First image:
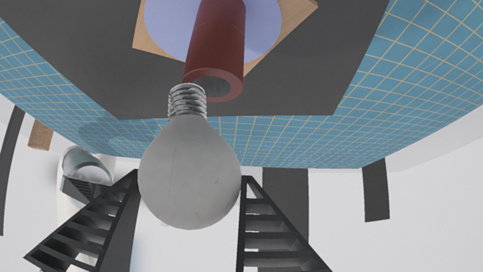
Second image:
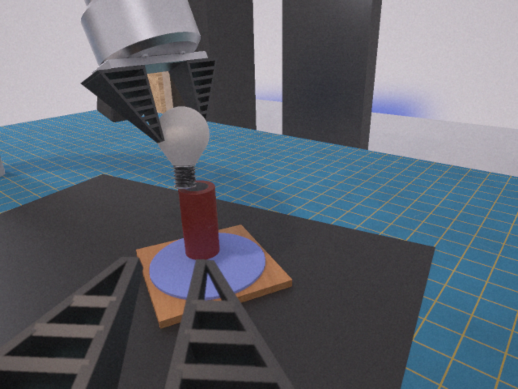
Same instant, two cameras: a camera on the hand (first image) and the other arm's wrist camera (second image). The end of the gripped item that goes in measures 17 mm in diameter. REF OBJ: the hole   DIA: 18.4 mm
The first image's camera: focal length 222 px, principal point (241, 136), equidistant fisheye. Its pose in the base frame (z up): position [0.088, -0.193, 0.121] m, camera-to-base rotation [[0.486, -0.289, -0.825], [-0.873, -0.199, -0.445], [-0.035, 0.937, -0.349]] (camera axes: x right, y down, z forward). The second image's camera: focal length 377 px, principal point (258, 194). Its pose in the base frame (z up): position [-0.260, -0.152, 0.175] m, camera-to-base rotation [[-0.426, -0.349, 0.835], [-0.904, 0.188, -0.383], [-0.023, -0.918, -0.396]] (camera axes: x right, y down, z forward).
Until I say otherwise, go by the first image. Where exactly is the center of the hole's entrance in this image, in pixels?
(211, 87)
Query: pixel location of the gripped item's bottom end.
(187, 93)
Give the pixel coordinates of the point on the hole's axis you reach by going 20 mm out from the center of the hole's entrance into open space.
(207, 128)
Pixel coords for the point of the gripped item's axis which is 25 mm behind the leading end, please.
(188, 143)
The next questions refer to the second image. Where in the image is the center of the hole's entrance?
(196, 186)
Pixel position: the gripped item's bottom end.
(185, 186)
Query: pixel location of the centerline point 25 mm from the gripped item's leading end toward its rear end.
(183, 153)
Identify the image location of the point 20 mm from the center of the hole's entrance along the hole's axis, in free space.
(194, 162)
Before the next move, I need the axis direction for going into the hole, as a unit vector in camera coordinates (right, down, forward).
[0.02, 0.92, 0.40]
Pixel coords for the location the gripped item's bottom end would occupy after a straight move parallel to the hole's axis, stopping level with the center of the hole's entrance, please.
(185, 191)
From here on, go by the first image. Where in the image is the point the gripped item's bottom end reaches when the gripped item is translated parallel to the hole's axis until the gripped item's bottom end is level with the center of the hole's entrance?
(188, 86)
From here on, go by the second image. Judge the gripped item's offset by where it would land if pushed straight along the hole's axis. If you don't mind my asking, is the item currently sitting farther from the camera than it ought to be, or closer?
closer
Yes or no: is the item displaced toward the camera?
Yes
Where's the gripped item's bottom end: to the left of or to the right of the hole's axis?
left
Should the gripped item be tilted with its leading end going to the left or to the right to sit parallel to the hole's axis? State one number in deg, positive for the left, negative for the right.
-3
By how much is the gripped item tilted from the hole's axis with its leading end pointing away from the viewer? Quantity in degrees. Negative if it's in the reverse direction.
-11
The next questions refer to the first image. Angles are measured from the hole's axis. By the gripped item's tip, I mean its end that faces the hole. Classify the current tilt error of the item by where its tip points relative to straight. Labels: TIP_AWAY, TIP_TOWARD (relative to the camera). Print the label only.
TIP_AWAY
